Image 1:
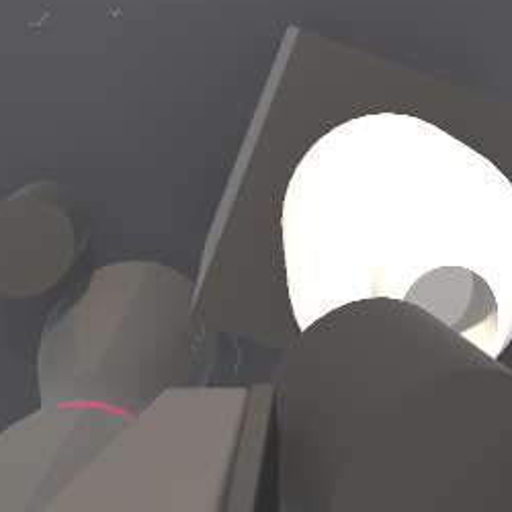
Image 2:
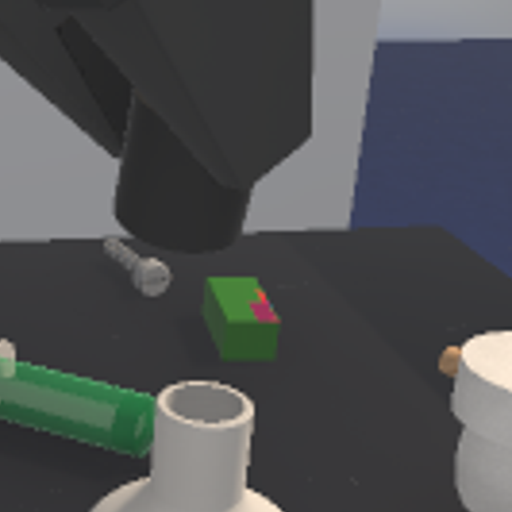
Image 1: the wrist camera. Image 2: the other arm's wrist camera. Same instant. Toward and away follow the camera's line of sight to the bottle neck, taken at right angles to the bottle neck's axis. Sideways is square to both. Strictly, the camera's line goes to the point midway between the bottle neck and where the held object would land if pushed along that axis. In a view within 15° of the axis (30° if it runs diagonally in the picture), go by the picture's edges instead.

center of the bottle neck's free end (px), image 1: (449, 319)
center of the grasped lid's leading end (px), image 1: (366, 412)
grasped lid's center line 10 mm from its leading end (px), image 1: (408, 459)
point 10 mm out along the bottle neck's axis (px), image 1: (467, 347)
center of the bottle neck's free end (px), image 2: (205, 403)
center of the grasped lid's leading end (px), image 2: (177, 218)
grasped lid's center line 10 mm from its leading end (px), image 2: (190, 159)
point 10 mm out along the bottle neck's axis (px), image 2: (210, 343)
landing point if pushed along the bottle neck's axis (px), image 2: (165, 368)
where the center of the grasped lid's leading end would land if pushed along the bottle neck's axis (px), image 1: (342, 324)
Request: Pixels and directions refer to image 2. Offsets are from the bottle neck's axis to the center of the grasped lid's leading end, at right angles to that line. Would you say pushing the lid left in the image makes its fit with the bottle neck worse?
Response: Yes
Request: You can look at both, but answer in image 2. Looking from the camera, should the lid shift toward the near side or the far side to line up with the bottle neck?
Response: Near side
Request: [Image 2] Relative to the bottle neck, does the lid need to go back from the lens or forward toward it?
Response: Forward toward the lens, 11 mm.
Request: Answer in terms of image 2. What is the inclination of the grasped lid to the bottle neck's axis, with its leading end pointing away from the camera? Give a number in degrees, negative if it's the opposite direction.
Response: 11
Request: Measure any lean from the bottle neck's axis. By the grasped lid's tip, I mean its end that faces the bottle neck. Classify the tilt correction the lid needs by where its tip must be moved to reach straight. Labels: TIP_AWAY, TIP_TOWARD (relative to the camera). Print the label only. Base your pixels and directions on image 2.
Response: TIP_TOWARD
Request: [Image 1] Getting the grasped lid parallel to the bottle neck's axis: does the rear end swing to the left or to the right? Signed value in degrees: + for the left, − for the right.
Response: 12
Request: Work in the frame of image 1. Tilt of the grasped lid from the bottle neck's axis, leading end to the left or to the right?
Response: left
